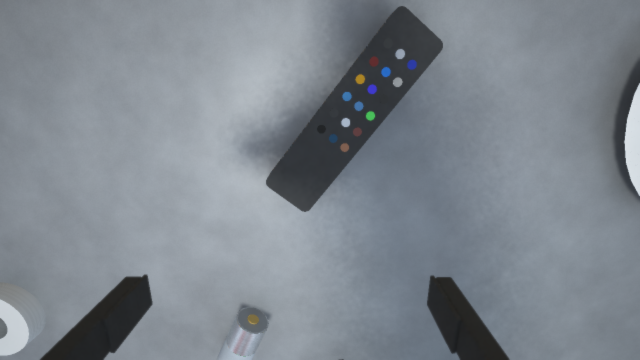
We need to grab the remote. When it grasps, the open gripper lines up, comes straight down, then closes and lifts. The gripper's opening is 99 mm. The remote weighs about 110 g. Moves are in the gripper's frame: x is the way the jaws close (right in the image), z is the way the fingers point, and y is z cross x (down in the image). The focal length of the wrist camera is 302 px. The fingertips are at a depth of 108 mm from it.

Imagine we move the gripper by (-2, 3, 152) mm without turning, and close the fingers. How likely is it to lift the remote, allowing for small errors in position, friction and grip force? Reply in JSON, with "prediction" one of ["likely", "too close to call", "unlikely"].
{"prediction": "too close to call"}

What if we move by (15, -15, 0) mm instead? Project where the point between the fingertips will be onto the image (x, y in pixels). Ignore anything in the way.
(332, 252)

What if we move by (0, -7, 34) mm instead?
(296, 231)
